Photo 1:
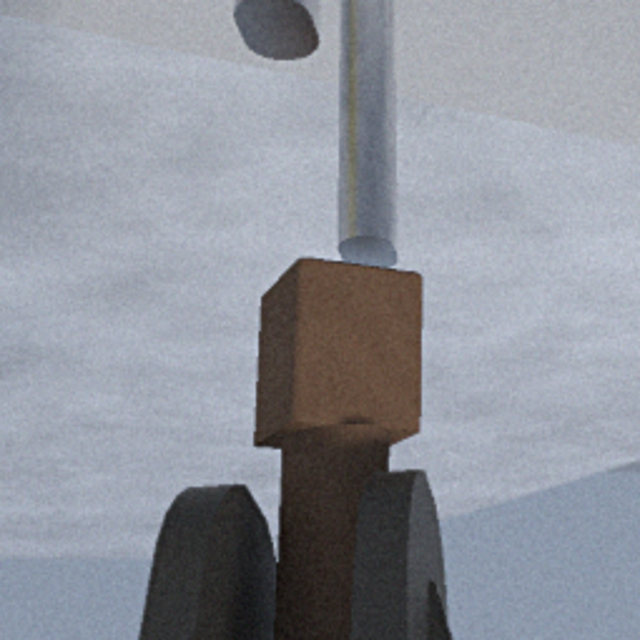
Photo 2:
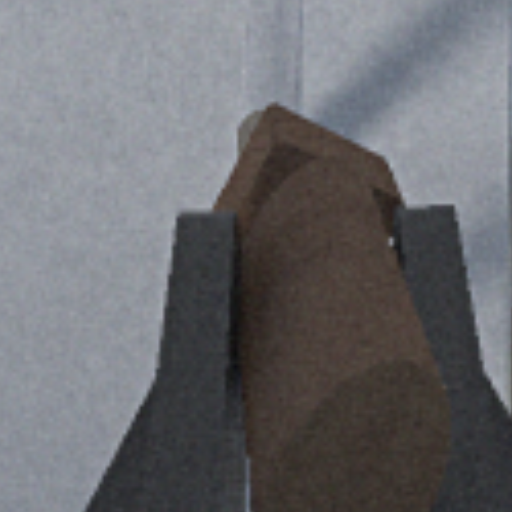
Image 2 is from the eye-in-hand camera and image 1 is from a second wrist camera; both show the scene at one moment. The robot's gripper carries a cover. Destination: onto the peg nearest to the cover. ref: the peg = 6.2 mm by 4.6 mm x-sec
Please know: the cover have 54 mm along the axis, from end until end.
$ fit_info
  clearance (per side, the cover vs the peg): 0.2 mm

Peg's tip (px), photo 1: (368, 253)
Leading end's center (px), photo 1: (340, 284)
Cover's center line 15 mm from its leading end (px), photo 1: (334, 471)
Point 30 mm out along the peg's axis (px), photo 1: (368, 618)
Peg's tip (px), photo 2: (269, 148)
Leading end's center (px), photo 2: (293, 199)
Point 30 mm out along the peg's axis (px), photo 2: (262, 338)
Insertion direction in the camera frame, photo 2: [-0.01, -0.32, 0.95]
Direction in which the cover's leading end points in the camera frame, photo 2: [-0.07, -0.16, 0.98]
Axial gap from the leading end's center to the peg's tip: 0.004 m
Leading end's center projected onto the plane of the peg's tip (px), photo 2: (293, 178)
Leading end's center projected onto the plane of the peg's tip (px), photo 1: (340, 241)
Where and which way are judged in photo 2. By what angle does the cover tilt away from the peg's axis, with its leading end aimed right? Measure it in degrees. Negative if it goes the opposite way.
-3
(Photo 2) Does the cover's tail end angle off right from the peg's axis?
Yes
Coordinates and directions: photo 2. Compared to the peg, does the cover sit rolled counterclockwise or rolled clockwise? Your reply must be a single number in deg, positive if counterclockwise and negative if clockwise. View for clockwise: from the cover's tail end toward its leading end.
-30
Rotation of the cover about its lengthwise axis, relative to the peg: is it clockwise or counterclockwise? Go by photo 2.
Clockwise
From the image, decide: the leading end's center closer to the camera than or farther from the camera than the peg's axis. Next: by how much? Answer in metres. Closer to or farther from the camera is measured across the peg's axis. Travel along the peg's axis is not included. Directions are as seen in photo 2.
0.002 m farther
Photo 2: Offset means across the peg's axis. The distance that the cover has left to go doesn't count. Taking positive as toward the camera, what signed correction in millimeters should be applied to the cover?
+2 mm
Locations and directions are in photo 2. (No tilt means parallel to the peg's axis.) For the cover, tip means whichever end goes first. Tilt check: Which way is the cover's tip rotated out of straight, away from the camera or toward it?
The tip is rotated 9° away from the camera.
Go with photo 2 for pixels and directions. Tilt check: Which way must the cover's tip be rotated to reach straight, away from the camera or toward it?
The tip must be rotated 9° toward the camera.
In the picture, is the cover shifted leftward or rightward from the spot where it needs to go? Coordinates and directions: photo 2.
It's shifted rightward.
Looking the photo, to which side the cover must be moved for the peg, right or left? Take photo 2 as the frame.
Left
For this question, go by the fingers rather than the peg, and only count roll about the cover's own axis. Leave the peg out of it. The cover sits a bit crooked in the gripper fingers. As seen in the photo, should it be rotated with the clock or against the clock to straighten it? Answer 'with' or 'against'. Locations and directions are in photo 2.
against
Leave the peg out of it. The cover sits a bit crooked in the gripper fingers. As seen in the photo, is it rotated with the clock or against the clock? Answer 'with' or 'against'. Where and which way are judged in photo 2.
with
